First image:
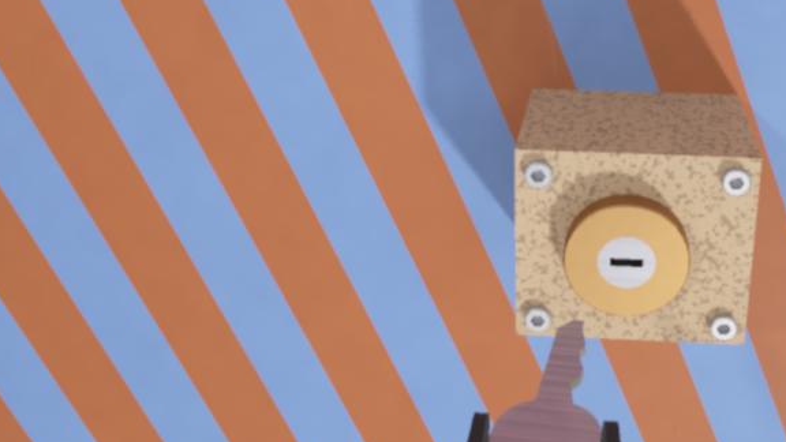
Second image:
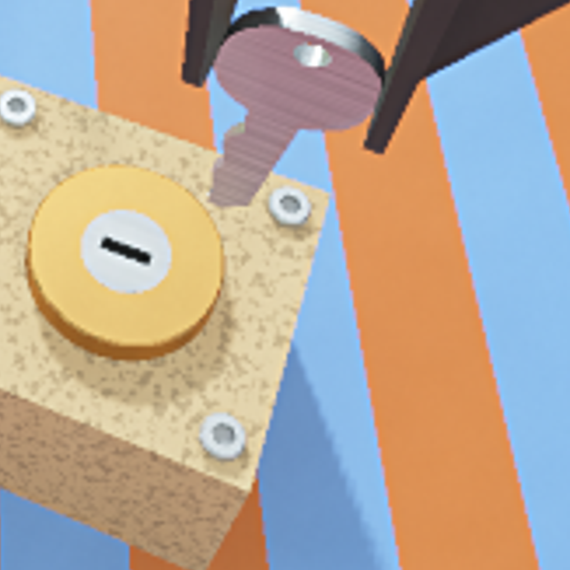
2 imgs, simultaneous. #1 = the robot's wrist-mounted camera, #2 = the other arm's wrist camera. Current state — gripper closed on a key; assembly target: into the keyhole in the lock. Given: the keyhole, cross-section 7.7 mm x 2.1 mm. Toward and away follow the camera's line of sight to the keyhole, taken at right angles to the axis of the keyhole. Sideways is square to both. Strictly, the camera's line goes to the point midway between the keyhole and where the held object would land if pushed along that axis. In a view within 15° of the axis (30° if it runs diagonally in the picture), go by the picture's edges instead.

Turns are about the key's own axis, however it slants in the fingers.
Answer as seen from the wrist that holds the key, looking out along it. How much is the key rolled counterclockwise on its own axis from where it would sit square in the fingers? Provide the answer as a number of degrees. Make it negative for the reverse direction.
5
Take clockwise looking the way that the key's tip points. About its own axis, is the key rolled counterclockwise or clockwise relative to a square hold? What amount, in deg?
counterclockwise, 5 deg
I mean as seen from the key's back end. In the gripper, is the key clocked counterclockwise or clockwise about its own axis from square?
counterclockwise
